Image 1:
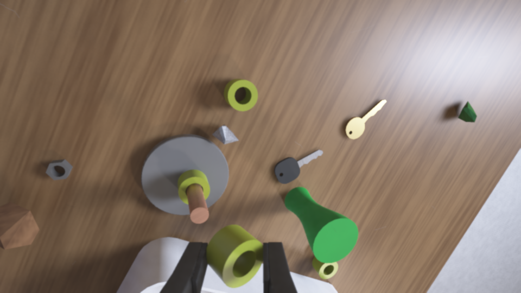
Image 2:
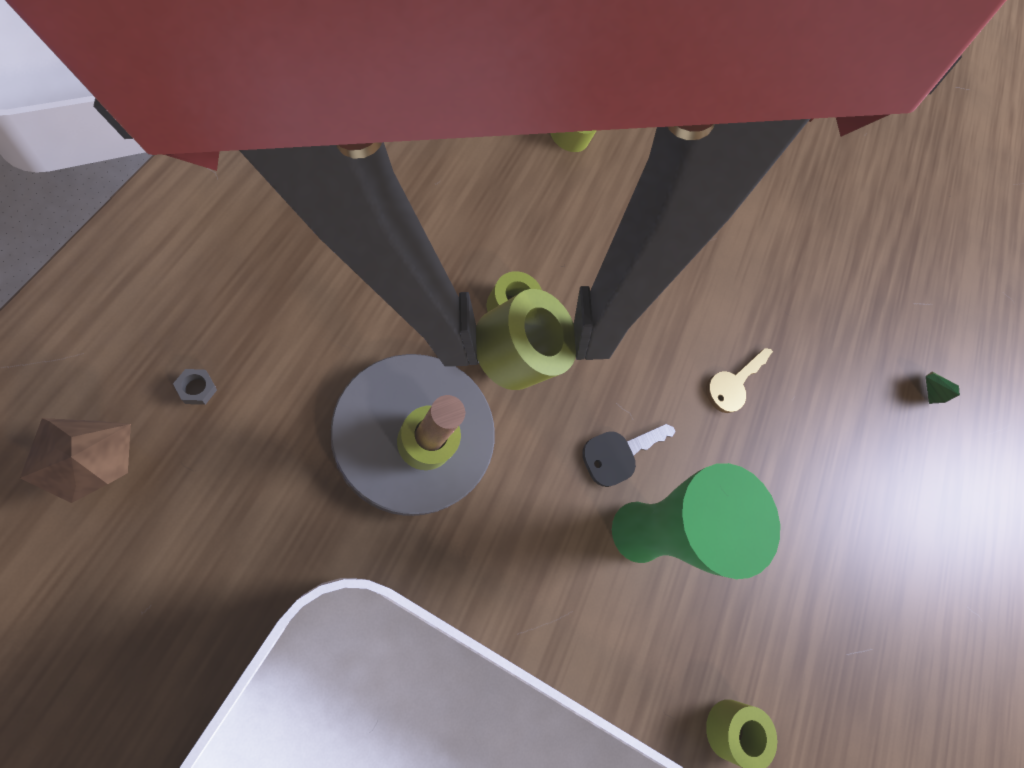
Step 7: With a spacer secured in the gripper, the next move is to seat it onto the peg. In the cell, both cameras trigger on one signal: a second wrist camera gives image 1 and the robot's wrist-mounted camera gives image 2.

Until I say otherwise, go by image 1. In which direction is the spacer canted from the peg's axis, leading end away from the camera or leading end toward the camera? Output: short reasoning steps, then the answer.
Leading end at (226, 246)
10 mm back along its center line: (237, 256)
If it were straight, that would be at (230, 259)
The difference has a component of 1.0 px away from the camera
At about 1.65 px/mm, that's 1.0 / 1.65 = 0.6 mm
Its rear end leans asin(0.6 / 10) = 3° that way, so its leading end points toward the camera
Answer: toward
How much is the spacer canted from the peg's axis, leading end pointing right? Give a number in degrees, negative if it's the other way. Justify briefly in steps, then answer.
Leading end at (226, 246)
10 mm back along its center line: (237, 256)
If it were straight, that would be at (230, 259)
The difference has a component of 7.5 px right
At about 2.13 px/mm, that's 7.5 / 2.13 = 3.5 mm
Its rear end leans asin(3.5 / 10) = 20° that way, so its leading end points left
Answer: -20
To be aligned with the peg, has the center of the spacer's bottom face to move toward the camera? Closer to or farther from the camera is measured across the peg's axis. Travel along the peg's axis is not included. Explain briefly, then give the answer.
Image 1: leading end at (226, 246), peg at (199, 215)
Image 2: leading end at (508, 349), peg at (448, 411)
Let g be the gap along the axis, d the offset away from image 1's camera, and s the offset to the right in image 1
s ≈ 9.9 mm
In image 1 it looks 18.4 mm out along the axis: 0.53 g + 0.85 d - 0.04 s = 18.4
In image 2 it looks 24.3 mm out along the axis: 0.31 g - 0.67 d + 0.67 s = 24.3
Solving: g = 44.6 mm, d = -5.7 mm
Answer: no
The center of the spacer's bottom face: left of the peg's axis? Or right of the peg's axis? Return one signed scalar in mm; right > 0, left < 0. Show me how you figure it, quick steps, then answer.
Leading end at (226, 246), peg at (199, 215)
Gap along the axis ≈ 44.5 mm
Pushed straight on, it lands at (212, 203)
Its miss has a component of 15.5 px right
Scale that way ≈ 1.56 px/mm
Offset = 15.5 / 1.56 = 9.9 mm
Answer: 9.9
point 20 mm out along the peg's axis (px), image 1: (203, 233)
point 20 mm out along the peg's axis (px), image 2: (460, 395)
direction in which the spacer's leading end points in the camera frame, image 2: [-0.61, 0.25, 0.75]
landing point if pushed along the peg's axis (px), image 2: (472, 393)
